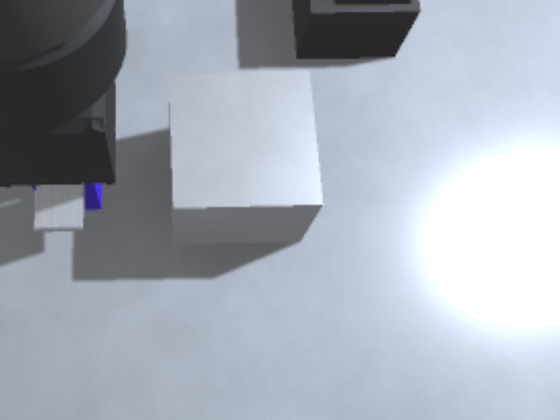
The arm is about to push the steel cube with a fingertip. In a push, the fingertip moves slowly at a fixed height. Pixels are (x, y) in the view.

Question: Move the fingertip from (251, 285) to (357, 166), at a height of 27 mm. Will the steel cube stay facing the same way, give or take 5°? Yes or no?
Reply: No
